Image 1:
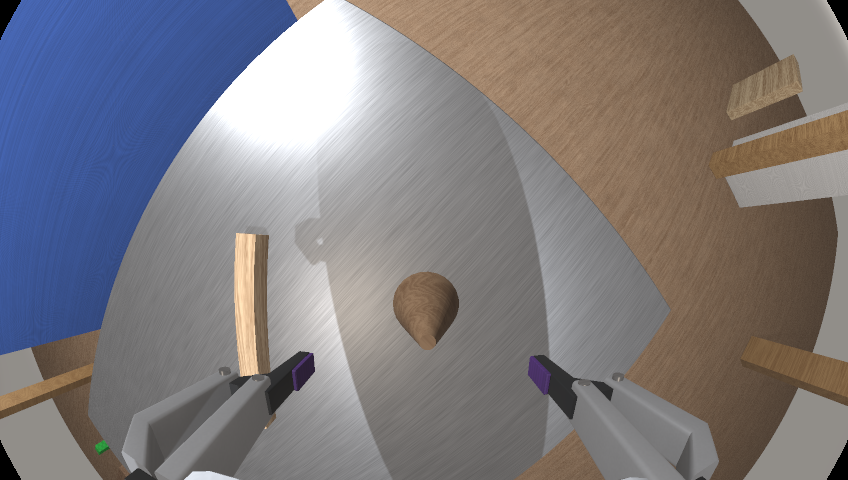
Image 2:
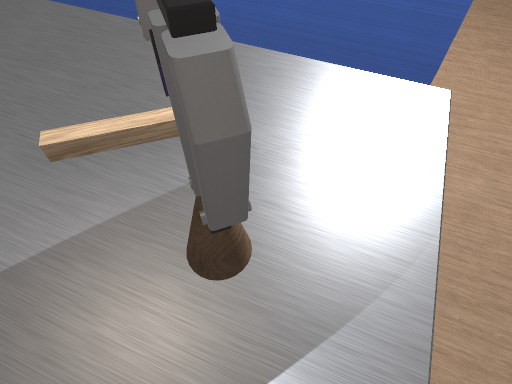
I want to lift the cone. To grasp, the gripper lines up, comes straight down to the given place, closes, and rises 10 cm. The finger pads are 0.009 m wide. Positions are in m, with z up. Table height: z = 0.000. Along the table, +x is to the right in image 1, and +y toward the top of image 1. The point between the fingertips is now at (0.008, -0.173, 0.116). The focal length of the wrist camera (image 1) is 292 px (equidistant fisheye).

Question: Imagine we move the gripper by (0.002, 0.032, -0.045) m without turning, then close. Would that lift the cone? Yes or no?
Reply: No

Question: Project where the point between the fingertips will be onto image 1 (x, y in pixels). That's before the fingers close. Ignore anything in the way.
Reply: (425, 282)

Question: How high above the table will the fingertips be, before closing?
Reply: 0.071 m
